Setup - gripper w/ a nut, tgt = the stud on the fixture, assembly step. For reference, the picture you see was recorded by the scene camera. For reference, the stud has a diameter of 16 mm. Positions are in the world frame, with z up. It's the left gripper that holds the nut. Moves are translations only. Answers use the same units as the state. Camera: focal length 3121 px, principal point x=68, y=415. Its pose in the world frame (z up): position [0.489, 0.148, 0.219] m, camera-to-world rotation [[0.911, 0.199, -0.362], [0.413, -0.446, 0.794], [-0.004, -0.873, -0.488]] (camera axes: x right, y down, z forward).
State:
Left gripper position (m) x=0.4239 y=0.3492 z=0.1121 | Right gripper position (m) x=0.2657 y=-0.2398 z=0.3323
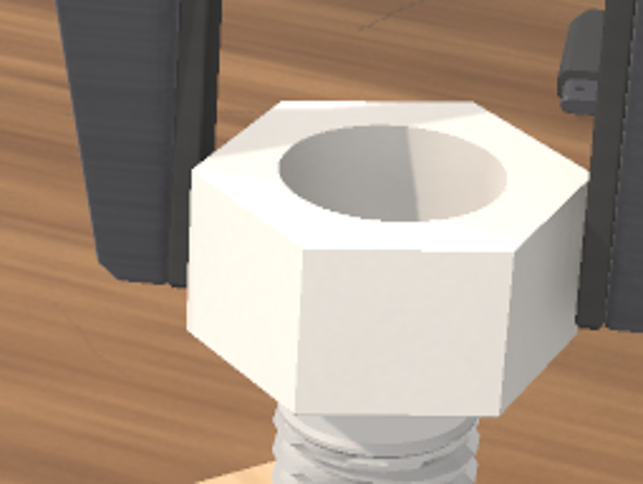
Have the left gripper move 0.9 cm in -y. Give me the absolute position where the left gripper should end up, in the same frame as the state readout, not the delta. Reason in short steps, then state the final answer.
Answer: Now at x=0.4239 y=0.3492 z=0.1121
Move by x=0.0000 y=-0.0090 z=0.0000
x: 0.4239 + 0.0000 = 0.4239
y: 0.3492 - 0.0090 = 0.3402
z: 0.1121 + 0.0000 = 0.1121
Answer: x=0.4239 y=0.3402 z=0.1121
